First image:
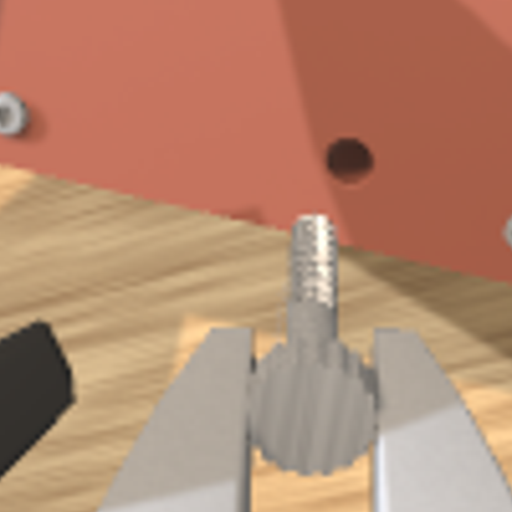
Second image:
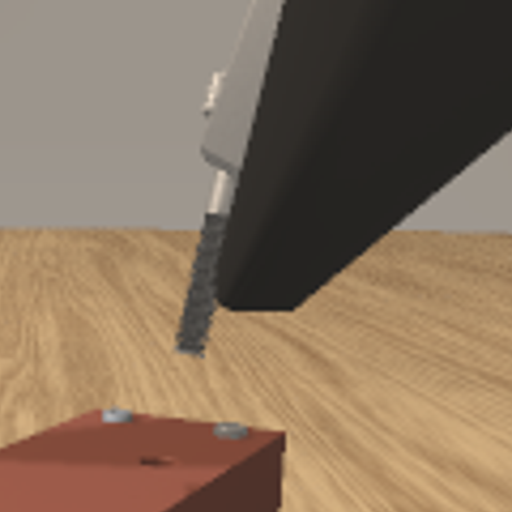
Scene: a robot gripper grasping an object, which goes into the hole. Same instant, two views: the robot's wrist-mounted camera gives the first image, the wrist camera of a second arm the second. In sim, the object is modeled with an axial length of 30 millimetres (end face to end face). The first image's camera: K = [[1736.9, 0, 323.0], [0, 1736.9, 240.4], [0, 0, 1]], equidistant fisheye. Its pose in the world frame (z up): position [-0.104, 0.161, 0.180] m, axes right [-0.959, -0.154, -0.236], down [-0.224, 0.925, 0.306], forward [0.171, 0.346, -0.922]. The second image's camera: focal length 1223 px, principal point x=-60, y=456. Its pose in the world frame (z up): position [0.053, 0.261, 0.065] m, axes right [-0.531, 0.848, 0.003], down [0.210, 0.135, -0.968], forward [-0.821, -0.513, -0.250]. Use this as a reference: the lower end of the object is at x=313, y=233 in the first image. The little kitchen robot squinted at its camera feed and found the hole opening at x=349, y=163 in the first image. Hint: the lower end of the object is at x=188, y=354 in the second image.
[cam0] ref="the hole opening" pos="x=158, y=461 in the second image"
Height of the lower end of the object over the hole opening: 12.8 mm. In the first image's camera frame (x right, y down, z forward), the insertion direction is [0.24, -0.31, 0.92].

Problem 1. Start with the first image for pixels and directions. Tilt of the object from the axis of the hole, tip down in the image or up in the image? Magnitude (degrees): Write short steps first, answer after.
Tip at x=313, y=233
30 mm back along its center line: x=311, y=418
If it were straight, that would be at x=211, y=361
The difference has a component of 53.3 px down in the image
At about 12.97 px/mm, that's 53.3 / 12.97 = 4.1 mm
Its back end leans asin(4.1 / 30) = 8° that way, so its tip points up in the image
=> up, 8°
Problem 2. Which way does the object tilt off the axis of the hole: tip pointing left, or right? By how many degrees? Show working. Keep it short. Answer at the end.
Tip at x=313, y=233
30 mm back along its center line: x=311, y=418
If it were straight, that would be at x=211, y=361
The difference has a component of 95.7 px right
At about 13.67 px/mm, that's 95.7 / 13.67 = 7.0 mm
Its back end leans asin(7.0 / 30) = 13° that way, so its tip points left
=> left, 13°
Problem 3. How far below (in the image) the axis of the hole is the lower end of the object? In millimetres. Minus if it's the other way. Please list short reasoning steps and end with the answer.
Tip at x=313, y=233, hole at x=349, y=163
Gap along the axis ≈ 12.8 mm
Pushed straight in, it lands at x=346, y=191
Its miss has a component of 28.7 px down in the image
Scale that way ≈ 10.34 px/mm
Offset = 28.7 / 10.34 = 2.8 mm
=> 2.8
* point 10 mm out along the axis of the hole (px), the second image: x=163, y=376
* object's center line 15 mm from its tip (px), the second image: x=220, y=222
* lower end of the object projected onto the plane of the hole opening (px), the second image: x=182, y=464
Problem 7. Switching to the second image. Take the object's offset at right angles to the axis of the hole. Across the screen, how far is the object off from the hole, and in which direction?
2.7 mm to the right
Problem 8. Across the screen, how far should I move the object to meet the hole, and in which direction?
2.7 mm to the left
